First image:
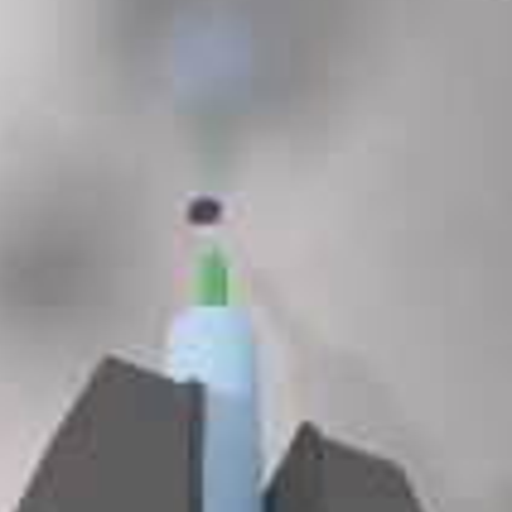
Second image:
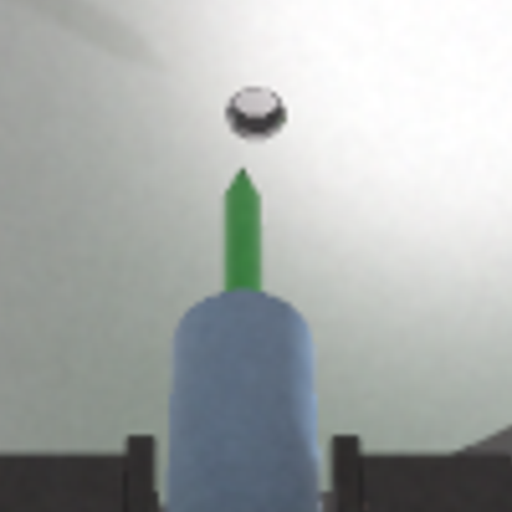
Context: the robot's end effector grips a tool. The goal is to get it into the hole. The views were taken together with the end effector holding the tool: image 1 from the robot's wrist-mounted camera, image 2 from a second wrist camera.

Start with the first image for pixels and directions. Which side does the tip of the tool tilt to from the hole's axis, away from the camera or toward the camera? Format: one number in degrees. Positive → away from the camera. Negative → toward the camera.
0.0
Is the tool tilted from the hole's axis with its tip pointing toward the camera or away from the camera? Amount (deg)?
0.0 degrees
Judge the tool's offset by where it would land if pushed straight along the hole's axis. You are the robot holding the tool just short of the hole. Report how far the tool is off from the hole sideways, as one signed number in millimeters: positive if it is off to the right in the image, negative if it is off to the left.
+1 mm
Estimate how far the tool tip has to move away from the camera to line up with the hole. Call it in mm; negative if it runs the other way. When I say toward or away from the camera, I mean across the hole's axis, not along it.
0
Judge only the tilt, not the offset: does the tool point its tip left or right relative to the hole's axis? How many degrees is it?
0.0 degrees
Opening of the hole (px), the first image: [205, 214]
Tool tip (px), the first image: [213, 249]
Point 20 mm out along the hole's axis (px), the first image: [203, 325]
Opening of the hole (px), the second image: [256, 114]
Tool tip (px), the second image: [241, 170]
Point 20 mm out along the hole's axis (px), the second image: [259, 319]
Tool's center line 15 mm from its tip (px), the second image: [242, 331]
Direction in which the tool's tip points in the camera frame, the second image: [-0.07, -0.66, 0.75]
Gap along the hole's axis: 6 mm
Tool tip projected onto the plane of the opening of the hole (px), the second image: [241, 113]
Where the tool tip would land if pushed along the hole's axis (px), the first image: [214, 218]
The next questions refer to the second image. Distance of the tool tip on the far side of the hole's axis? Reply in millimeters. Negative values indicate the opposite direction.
0
